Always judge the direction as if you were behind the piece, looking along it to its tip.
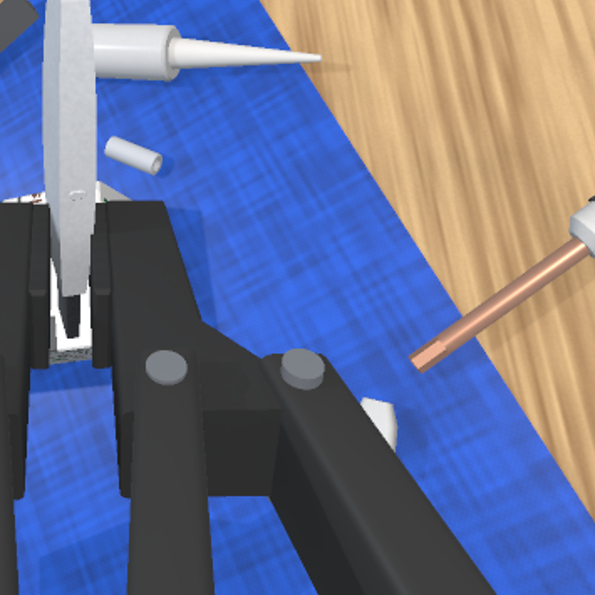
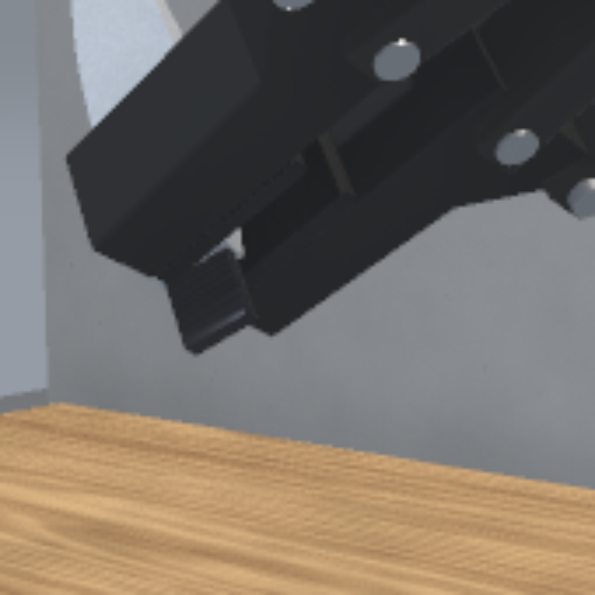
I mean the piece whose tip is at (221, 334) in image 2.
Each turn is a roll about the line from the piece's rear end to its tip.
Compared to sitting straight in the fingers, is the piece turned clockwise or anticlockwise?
Anticlockwise
